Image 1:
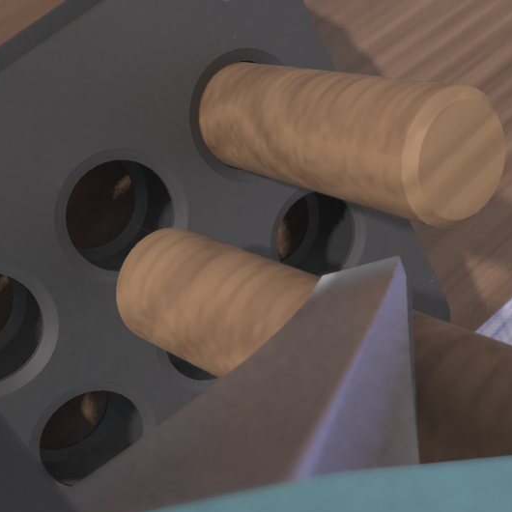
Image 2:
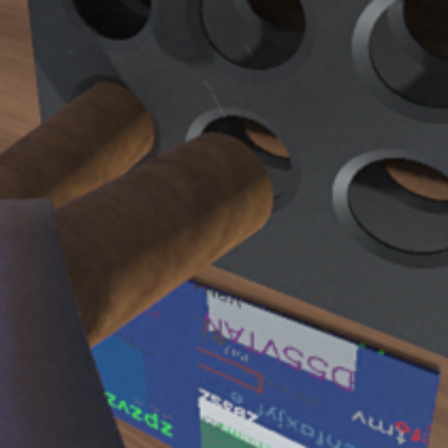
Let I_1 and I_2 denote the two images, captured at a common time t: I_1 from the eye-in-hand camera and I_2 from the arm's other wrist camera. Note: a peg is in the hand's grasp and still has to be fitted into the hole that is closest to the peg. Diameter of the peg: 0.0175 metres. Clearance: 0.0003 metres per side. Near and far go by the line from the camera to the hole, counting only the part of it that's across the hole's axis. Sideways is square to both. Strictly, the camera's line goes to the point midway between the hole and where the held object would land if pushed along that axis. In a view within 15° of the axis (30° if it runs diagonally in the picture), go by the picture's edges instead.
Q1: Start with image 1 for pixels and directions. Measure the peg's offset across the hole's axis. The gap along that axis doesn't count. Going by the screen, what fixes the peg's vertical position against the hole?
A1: Bring it higher
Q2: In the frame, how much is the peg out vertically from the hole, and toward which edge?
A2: 6.1 mm, toward the bottom edge
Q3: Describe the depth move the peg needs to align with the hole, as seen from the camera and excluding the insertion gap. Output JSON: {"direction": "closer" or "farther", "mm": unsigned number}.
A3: {"direction": "closer", "mm": 3.7}
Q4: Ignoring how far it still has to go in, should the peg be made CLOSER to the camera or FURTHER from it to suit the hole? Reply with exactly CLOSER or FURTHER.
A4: CLOSER
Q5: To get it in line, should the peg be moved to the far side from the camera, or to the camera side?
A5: To the camera side, 3.7 mm.
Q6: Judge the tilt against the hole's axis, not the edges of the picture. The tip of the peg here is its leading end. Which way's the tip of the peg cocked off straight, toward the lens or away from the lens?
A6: Toward
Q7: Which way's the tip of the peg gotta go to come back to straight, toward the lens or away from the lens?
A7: Away
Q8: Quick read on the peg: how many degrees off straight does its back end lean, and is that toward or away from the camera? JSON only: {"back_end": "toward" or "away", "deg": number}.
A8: {"back_end": "away", "deg": 10}
